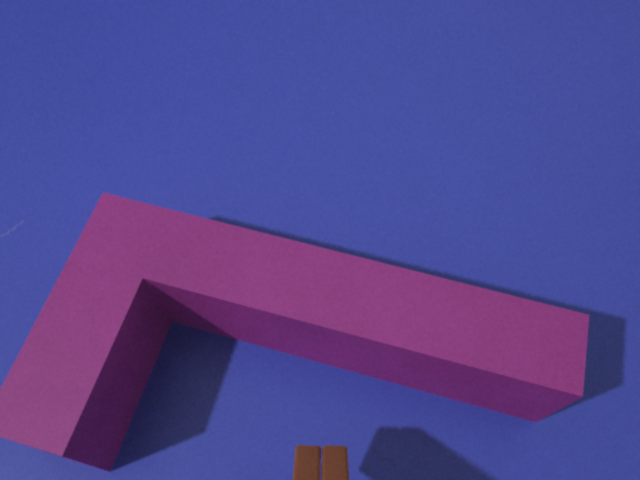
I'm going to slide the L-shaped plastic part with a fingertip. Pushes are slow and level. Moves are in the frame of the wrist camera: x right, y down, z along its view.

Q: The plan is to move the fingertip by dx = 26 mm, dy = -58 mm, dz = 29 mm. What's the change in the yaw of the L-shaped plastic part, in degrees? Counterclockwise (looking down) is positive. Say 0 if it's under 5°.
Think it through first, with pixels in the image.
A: The push goes from [321, 466] to [430, 181].
In the image, it goes mostly up.
The center of mass is at [265, 323]. Projected to the push's height, it's at [263, 314].
The push's line passes right of the center of mass.
Pushing up, right of the center of mass, turns it counterclockwise.
Answer: 41
